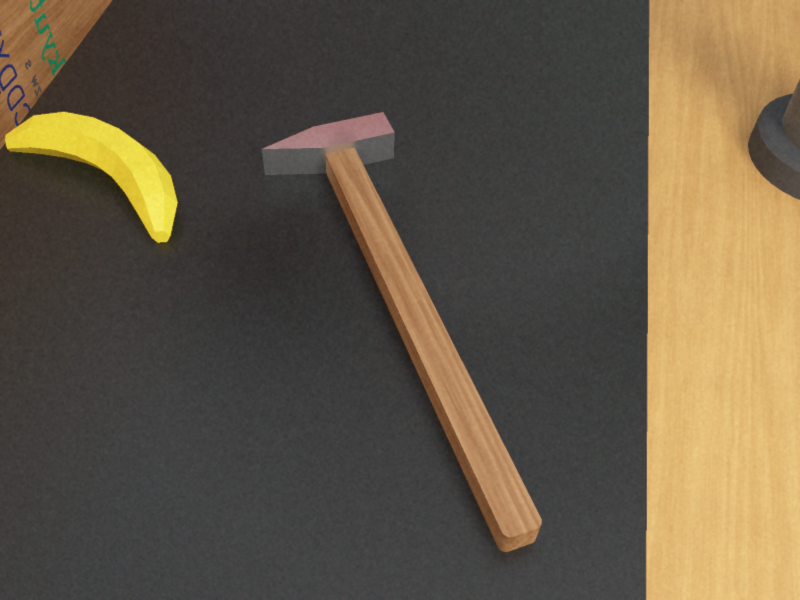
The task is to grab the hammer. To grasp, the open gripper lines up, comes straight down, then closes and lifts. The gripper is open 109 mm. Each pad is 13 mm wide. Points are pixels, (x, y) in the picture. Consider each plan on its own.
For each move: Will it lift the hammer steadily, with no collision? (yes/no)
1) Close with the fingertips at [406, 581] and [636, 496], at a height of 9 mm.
no
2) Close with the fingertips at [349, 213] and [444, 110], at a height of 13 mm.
no
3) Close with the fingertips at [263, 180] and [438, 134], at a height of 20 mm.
no
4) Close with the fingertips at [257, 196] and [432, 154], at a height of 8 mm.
yes
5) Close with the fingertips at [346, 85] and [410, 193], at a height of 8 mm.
yes
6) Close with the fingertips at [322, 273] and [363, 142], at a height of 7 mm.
no
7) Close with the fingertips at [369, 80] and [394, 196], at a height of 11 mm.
yes
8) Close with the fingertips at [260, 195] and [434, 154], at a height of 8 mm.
yes
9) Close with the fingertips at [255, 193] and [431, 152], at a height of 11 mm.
yes
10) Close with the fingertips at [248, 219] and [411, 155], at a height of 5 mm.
yes
